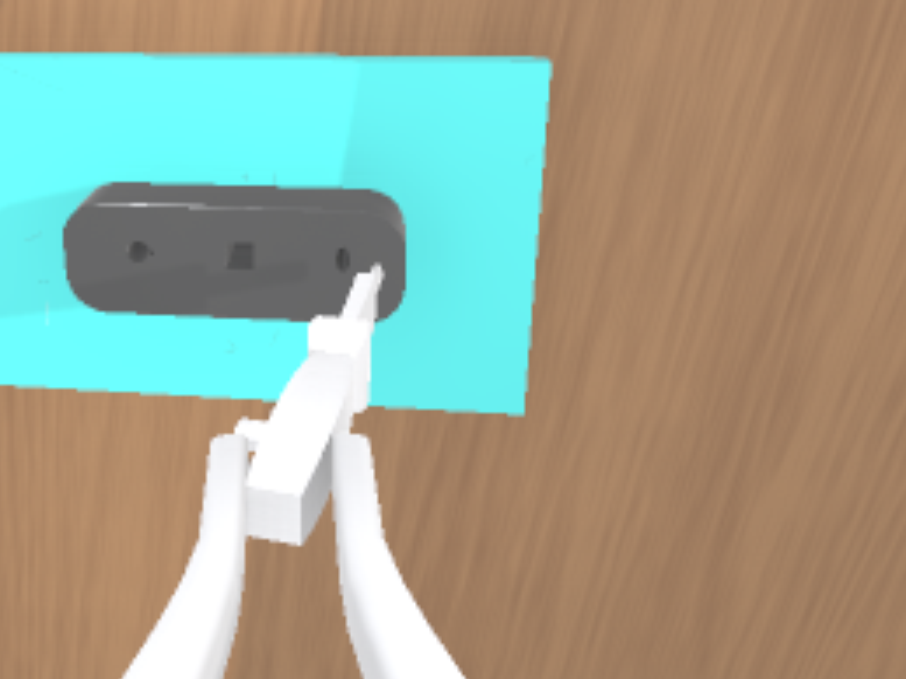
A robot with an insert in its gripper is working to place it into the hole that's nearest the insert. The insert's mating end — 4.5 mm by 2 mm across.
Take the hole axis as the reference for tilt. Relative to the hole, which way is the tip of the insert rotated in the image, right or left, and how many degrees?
Right, 9 degrees
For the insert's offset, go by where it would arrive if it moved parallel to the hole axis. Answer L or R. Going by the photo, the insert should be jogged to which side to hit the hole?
L
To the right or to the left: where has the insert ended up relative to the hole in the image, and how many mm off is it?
To the right, 6.4 mm
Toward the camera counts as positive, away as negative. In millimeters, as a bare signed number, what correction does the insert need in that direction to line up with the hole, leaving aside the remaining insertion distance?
-1.4
